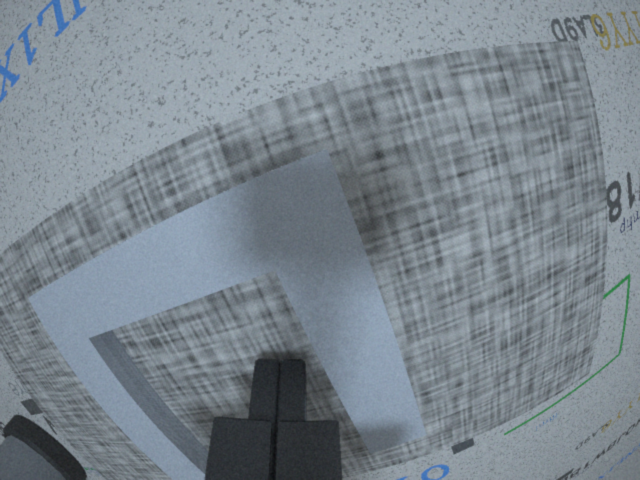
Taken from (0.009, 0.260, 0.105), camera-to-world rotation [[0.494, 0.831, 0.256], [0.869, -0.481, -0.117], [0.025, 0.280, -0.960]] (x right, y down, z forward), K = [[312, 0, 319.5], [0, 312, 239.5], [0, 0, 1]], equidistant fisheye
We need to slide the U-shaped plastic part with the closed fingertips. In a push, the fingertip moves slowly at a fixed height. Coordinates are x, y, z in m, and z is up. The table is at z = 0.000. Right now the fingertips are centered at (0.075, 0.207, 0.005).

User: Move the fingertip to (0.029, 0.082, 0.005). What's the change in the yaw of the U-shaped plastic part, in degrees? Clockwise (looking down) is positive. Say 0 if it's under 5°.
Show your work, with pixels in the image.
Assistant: The push goes from (281, 367) to (60, 370).
In the image, it goes mostly left.
The center of mass is at (201, 353). Projected to the push's height, it's at (203, 349).
The push's line passes below the center of mass.
Pushing left, below the center of mass, turns it clockwise.
Answer: 14
